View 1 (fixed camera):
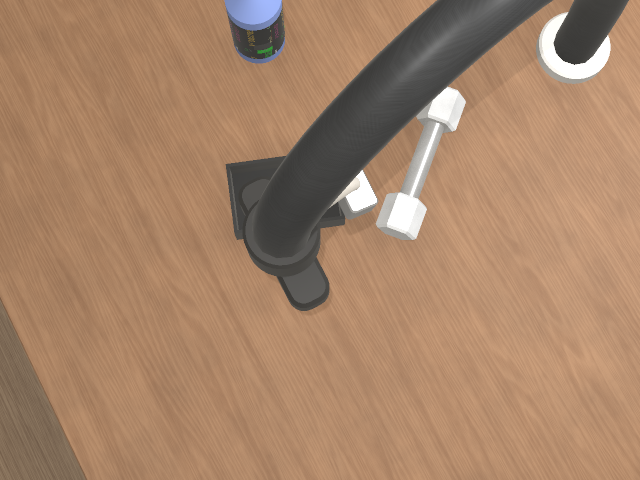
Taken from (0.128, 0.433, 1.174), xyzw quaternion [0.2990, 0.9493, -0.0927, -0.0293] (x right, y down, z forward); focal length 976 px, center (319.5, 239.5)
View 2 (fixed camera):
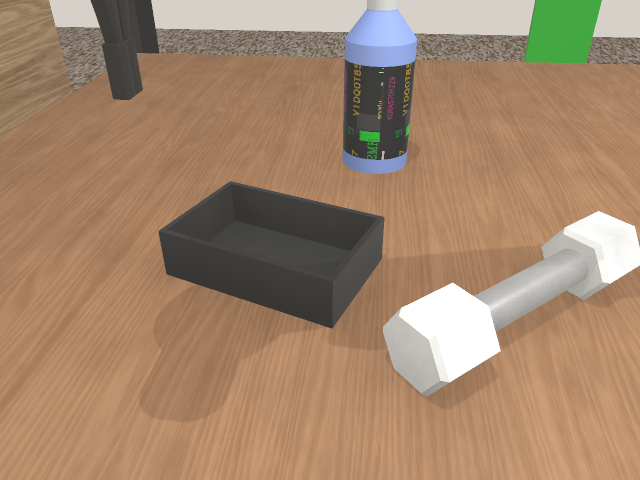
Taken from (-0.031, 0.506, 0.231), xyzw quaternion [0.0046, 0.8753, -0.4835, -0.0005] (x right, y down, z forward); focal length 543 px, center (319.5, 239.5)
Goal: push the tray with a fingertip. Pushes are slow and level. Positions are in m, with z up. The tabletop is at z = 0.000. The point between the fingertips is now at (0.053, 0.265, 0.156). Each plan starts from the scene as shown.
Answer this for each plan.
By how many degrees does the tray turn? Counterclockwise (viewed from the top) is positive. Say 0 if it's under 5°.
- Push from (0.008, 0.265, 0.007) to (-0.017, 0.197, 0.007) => 18
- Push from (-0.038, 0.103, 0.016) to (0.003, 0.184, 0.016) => 0
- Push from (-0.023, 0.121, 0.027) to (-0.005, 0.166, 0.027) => 0
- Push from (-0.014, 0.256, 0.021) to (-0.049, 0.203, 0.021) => 27
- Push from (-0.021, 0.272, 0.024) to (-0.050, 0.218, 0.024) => 18
